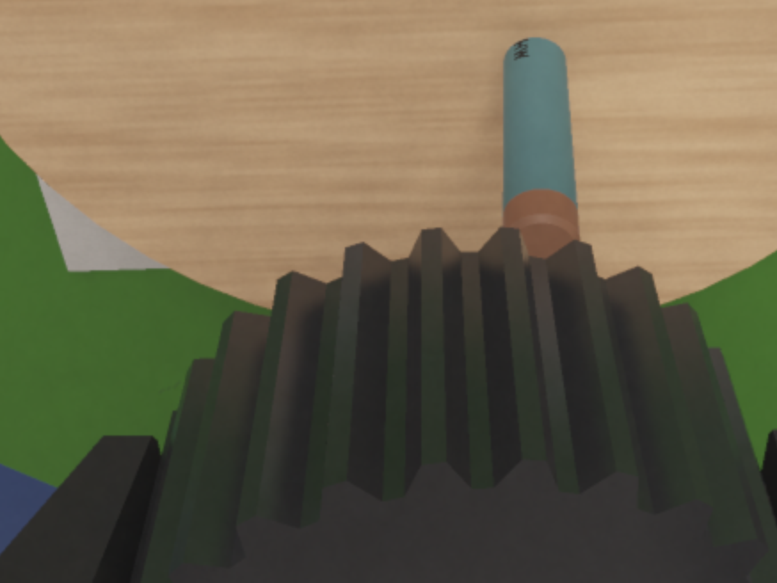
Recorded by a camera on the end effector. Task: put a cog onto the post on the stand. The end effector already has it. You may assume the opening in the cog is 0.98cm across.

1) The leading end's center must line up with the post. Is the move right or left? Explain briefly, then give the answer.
Leading end at (458, 447), post at (541, 247)
Gap along the axis ≈ 31.8 mm
Pushed straight on, it lands at (468, 199)
Its miss has a component of 72.7 px left
Scale that way ≈ 8.27 px/mm
Offset = 72.7 / 8.27 = 8.8 mm
=> right
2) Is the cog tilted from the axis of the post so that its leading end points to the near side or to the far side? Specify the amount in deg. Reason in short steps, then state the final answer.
If it were straight, the cog would be seen about 56° from end-on
It's seen about 51° from end-on
Its rear end leans 56 - 51 = 5° to the near side, so its leading end points to the far side
=> far side, 5 degrees
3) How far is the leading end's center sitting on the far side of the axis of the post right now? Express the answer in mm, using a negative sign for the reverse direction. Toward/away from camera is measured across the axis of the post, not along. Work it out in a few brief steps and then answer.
Leading end at (458, 447), post at (541, 247)
Gap along the axis ≈ 31.8 mm
Pushed straight on, it lands at (468, 199)
Its miss has a component of 47.9 px to the near side
Scale that way ≈ 6.01 px/mm
Offset = 47.9 / 6.01 = 8.0 mm
=> -8.0
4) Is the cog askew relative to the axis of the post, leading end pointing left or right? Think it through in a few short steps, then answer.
Leading end at (458, 447)
10 mm back along its center line: (462, 548)
If it were straight, that would be at (454, 555)
The difference has a component of 8.2 px right
At about 11.72 px/mm, that's 8.2 / 11.72 = 0.7 mm
Its rear end leans asin(0.7 / 10) = 4° that way, so its leading end points left
=> left
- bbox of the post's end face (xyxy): [509, 223, 574, 270]
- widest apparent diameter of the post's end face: 65 px
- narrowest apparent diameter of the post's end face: 47 px
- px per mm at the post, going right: 8.1
